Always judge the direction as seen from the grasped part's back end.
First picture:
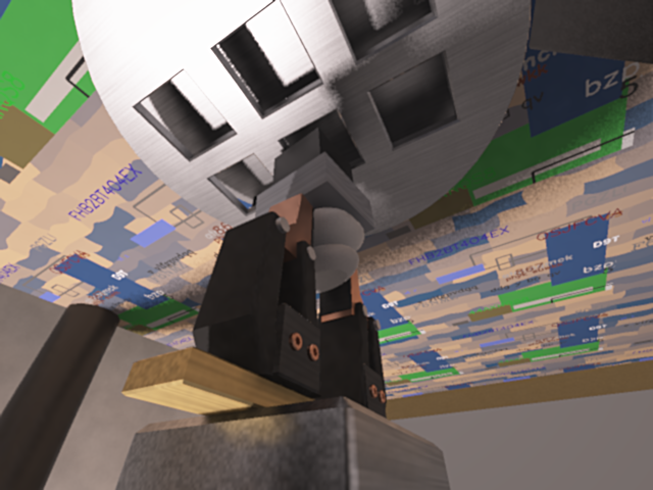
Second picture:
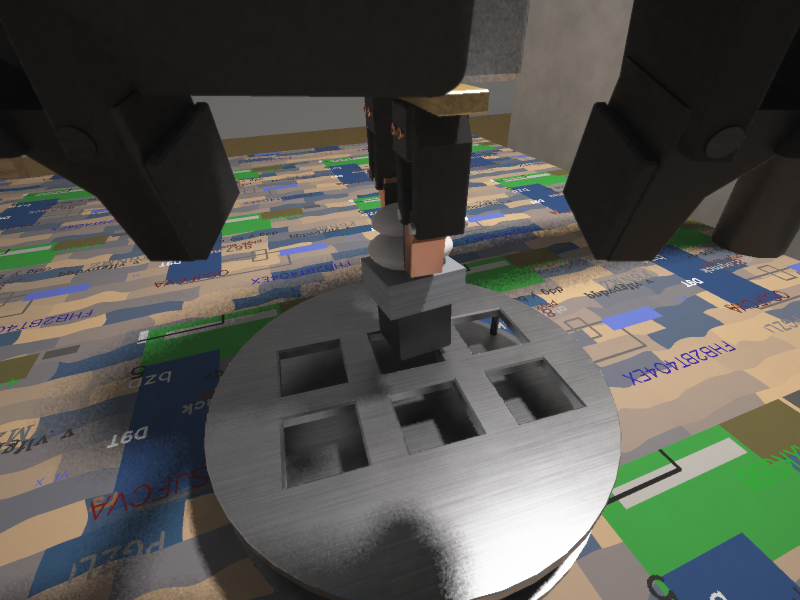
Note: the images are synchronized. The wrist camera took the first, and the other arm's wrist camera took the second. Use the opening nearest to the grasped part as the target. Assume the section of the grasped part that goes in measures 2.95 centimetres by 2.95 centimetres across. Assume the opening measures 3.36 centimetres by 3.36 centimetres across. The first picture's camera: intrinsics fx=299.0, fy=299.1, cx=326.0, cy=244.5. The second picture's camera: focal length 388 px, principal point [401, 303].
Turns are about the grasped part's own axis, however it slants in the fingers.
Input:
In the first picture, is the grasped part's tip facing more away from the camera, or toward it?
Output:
away
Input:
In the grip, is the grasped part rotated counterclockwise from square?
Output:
yes
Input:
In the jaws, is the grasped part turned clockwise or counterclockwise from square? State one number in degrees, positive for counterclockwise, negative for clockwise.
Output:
8
